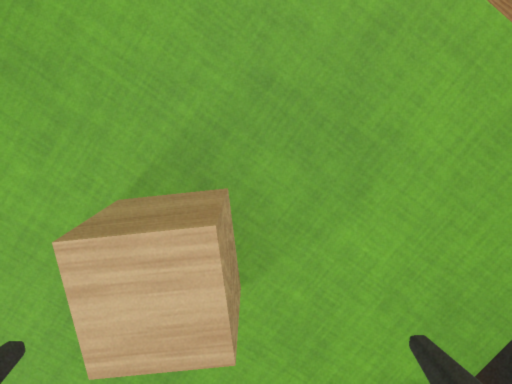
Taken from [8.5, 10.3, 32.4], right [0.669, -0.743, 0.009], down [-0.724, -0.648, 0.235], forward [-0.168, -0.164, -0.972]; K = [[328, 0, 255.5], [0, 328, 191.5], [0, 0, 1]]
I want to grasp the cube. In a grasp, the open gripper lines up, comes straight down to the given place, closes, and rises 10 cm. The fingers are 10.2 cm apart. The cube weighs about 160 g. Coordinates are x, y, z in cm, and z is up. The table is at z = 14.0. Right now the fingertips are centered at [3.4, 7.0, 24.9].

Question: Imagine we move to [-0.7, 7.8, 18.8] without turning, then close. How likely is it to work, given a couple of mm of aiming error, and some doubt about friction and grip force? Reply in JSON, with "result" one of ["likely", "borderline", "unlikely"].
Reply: {"result": "likely"}

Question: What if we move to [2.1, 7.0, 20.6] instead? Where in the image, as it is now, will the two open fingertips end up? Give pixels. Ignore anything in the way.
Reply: [79, 293] and [334, 290]

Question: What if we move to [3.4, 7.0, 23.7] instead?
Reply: [52, 318] and [390, 314]

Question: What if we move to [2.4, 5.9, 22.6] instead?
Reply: [80, 336] and [376, 332]
